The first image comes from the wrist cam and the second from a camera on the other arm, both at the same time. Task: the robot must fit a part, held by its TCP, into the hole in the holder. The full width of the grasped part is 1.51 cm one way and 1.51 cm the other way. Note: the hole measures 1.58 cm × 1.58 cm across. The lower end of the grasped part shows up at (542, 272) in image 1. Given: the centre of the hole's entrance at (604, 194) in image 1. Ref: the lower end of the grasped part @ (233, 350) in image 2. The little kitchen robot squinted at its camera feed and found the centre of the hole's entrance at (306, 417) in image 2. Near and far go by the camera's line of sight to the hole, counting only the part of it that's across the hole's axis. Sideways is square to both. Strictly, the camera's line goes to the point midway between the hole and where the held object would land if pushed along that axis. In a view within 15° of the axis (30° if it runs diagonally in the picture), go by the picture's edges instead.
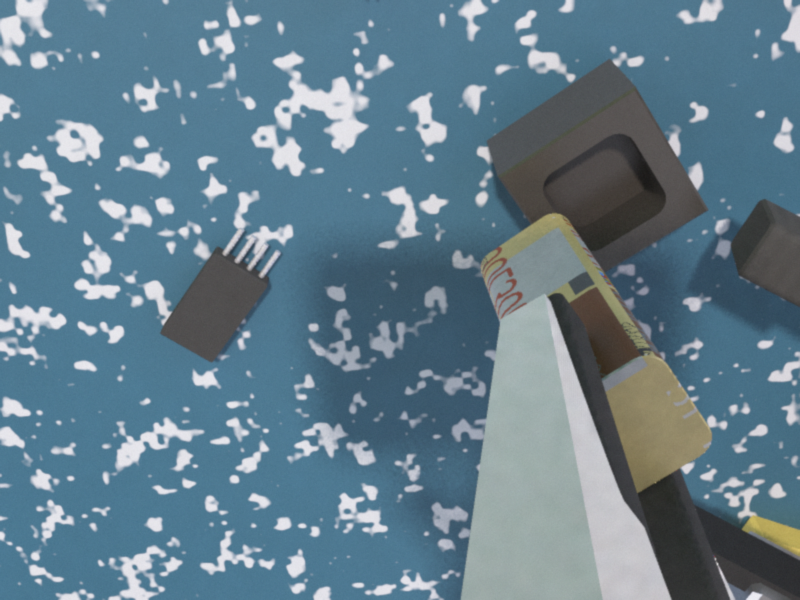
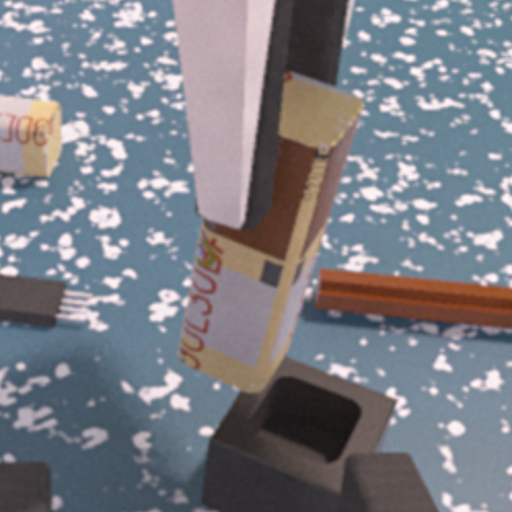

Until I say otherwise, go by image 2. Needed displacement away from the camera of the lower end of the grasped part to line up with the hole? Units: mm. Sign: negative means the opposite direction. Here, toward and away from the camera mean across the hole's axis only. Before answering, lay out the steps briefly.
Image 2: leading end at (233, 350), hole at (306, 417)
Image 1: leading end at (542, 272), hole at (604, 194)
Let g be the gap along the axis, d the offset away from image 2's camera, and s the offset to the right in image 2
s ≈ -13.6 mm
In image 2 it looks 8.0 mm out along the axis: 0.67 g + 0.74 d + 0.05 s = 8.0
In image 1 it looks 5.5 mm out along the axis: 0.42 g - 0.87 d - 0.27 s = 5.5
Solving: g = 10.0 mm, d = 2.7 mm
Answer: -2.7
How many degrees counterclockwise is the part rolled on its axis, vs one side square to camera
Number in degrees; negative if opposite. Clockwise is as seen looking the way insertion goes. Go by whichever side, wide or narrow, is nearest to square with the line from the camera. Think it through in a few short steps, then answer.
Across its leading end, its midline runs from (192, 331) to (276, 369)
Square to the camera, that would run from (189, 339) to (279, 361)
So it's rolled about 15° clockwise
Answer: -15
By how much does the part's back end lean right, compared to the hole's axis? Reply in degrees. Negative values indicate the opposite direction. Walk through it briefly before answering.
Leading end at (233, 350)
30 mm back along its center line: (270, 201)
If it were straight, that would be at (255, 197)
The difference has a component of 16.0 px right
At about 7.22 px/mm, that's 16.0 / 7.22 = 2.2 mm
Its back end leans asin(2.2 / 30) = 4° that way, so its leading end points left
Answer: 4
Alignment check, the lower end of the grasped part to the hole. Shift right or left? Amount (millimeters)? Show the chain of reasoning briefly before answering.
Leading end at (233, 350), hole at (306, 417)
Gap along the axis ≈ 9.8 mm
Pushed straight in, it lands at (228, 391)
Its miss has a component of 81.4 px left
Scale that way ≈ 6.0 px/mm
Offset = 81.4 / 6.0 = 13.6 mm
Answer: 13.6 mm right
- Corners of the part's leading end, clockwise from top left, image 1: (473, 263), (558, 205), (609, 281), (526, 335)
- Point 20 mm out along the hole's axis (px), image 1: (635, 246)
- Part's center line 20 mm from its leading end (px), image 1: (573, 330)
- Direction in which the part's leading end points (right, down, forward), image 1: [-0.06, -0.41, 0.91]
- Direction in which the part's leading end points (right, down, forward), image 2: [-0.08, 0.69, 0.72]
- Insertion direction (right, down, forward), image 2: [-0.01, 0.70, 0.71]
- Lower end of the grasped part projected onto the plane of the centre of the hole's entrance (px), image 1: (533, 245)
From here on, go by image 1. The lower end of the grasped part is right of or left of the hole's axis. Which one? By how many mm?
13.5 mm left
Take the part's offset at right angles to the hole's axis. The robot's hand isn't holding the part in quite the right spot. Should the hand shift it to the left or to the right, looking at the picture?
It should shift it to the right.
